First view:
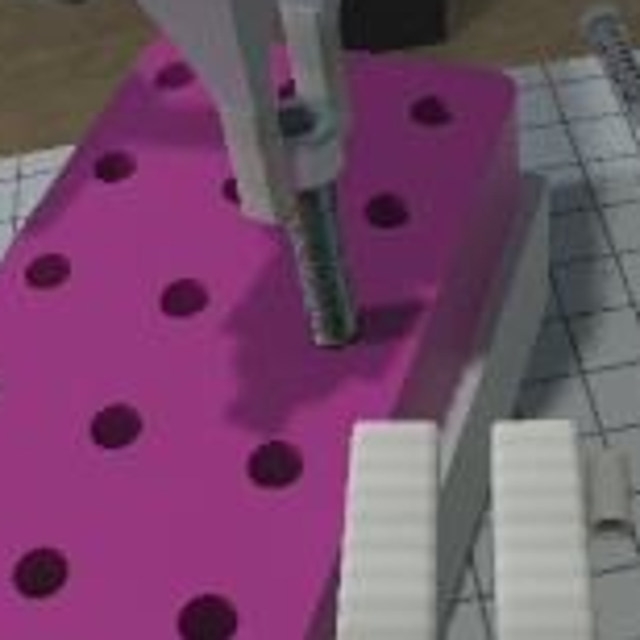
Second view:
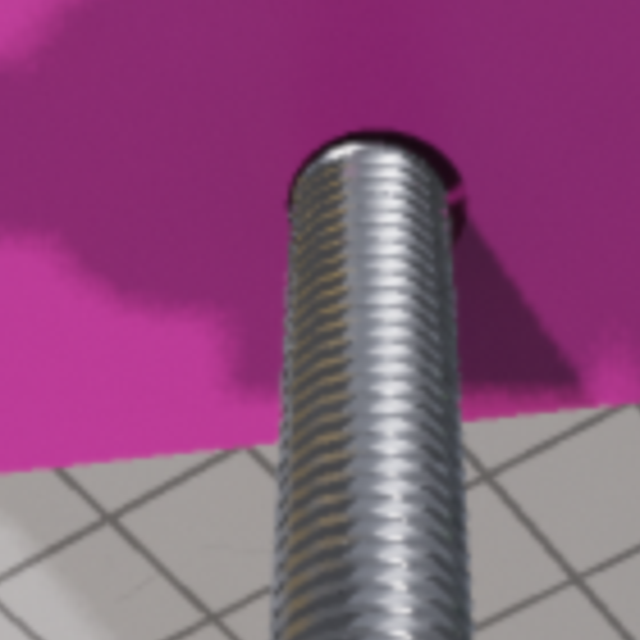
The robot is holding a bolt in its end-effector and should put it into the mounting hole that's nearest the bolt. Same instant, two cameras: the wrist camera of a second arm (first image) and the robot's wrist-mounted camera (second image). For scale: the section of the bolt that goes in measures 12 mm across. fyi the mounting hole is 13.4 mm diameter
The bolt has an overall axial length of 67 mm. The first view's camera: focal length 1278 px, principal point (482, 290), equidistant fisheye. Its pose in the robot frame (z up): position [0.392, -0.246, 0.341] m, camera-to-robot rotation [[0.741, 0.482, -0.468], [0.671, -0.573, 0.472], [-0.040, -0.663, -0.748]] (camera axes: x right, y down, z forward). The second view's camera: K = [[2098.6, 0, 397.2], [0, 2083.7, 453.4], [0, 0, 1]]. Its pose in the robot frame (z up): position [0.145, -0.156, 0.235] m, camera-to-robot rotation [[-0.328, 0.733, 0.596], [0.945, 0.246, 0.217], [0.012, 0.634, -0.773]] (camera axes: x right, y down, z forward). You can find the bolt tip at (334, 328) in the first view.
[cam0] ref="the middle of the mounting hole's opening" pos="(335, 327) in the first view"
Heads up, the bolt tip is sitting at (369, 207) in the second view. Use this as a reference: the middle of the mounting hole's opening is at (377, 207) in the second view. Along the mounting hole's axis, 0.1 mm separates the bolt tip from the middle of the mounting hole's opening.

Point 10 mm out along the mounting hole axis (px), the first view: (330, 300)
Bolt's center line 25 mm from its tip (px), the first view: (320, 259)
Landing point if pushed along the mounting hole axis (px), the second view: (369, 206)
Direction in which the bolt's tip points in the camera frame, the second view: [-0.01, -0.63, 0.77]
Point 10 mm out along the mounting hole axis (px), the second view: (377, 284)

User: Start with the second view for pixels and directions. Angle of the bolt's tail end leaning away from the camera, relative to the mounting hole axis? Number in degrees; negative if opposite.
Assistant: 0
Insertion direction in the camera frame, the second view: [-0.01, -0.63, 0.77]
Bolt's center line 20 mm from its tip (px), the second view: (370, 370)
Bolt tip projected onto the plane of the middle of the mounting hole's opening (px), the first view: (334, 329)

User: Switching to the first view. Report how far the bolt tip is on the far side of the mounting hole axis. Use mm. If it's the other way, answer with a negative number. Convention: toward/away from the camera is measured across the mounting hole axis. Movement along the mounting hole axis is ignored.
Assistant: -0.4
